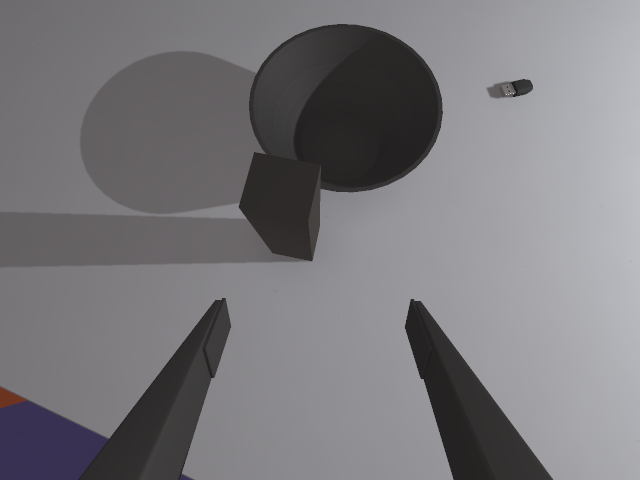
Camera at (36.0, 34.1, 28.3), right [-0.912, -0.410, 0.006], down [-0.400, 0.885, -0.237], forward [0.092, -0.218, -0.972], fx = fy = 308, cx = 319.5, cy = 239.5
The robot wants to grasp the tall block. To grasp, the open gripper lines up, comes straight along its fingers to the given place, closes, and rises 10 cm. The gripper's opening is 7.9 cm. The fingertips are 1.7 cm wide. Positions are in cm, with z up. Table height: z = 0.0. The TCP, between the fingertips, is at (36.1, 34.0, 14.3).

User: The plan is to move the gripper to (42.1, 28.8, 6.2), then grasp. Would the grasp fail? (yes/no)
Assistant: no
